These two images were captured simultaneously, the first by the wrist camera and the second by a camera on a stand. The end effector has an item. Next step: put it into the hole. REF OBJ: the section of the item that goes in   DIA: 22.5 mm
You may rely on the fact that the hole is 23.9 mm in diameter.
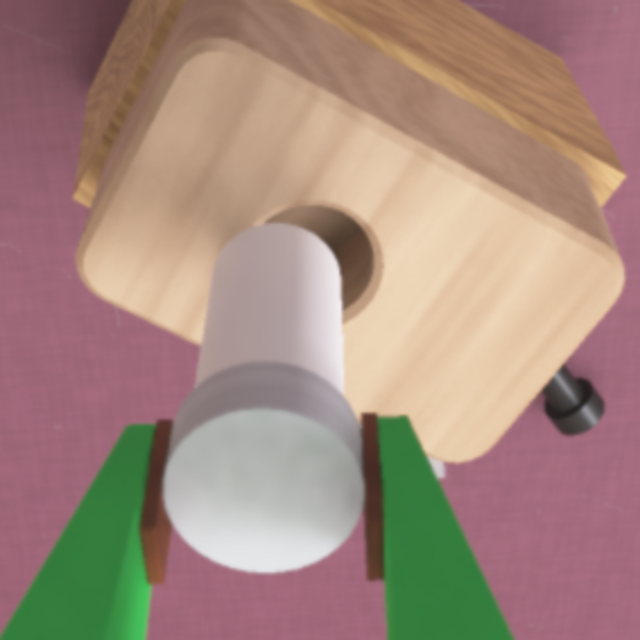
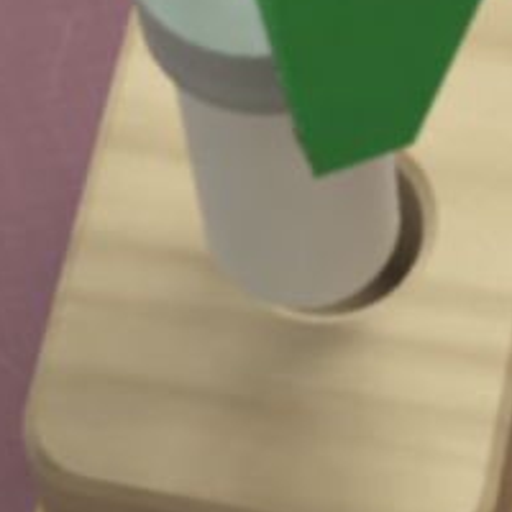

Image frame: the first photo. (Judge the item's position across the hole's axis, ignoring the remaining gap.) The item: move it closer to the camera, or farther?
Farther

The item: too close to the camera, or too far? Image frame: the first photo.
Too close

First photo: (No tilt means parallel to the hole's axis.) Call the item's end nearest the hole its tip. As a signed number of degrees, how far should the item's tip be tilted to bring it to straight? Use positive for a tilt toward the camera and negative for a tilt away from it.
+3°

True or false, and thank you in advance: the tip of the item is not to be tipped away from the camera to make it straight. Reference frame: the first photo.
True

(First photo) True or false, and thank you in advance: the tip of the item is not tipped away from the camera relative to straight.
False

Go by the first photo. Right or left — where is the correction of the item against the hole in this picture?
Right
